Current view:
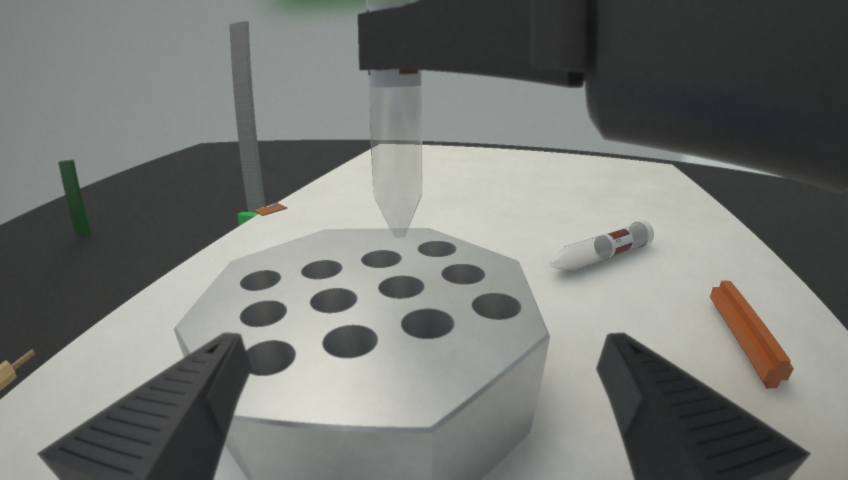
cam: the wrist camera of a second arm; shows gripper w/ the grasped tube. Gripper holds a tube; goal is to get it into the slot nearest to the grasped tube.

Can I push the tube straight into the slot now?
Yes. It's lined up and straight, so slide it straight in.

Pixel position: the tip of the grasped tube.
[399, 235]

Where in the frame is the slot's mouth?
[401, 286]

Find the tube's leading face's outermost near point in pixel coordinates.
[399, 237]

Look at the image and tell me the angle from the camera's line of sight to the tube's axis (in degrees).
67 deg

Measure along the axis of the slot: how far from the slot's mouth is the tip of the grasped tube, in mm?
24.6 mm

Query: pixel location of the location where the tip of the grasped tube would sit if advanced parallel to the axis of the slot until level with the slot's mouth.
[401, 286]

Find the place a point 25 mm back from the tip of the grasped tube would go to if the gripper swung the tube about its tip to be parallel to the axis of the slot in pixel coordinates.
[397, 177]
